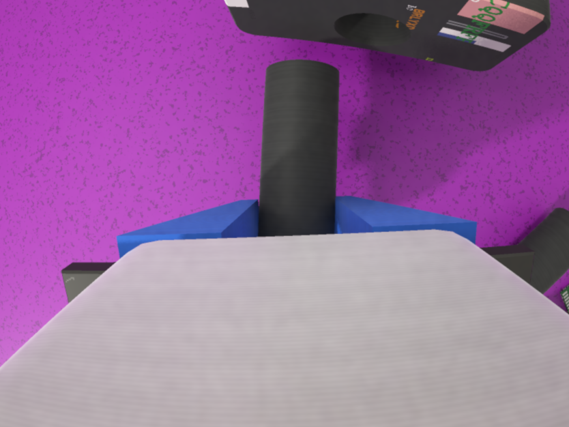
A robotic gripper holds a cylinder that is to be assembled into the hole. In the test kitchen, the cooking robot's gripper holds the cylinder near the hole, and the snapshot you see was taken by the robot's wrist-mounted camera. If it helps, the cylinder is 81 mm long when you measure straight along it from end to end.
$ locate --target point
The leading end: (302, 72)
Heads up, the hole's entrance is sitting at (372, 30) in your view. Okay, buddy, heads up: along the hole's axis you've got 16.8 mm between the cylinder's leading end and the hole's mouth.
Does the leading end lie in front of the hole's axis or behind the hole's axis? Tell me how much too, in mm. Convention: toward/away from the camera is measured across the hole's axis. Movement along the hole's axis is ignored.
behind, 11 mm
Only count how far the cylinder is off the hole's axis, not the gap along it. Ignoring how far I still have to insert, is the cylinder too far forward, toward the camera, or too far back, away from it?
It's too far back.
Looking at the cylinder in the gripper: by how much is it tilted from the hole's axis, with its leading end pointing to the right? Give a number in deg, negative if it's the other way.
-6
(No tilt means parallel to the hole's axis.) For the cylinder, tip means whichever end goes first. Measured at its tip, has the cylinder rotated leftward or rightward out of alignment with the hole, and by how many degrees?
Leftward, 6°
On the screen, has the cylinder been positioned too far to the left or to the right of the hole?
It has been positioned too far to the left.
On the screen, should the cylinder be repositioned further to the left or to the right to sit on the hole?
It should be repositioned further to the right.
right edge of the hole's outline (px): (410, 37)
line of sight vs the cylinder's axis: 71 degrees
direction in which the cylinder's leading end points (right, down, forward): [0.04, -1.00, -0.03]
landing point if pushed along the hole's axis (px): (308, 33)
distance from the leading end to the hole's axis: 26 mm
